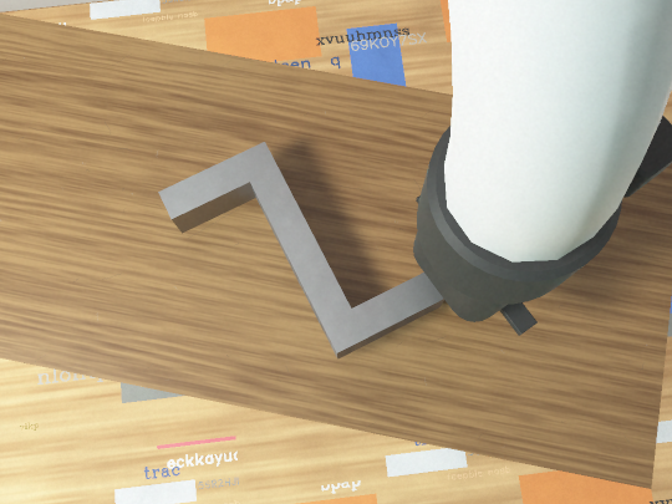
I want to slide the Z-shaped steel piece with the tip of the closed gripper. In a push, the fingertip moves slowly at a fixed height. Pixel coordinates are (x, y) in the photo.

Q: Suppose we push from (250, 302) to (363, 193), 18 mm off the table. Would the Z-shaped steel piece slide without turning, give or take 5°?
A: No
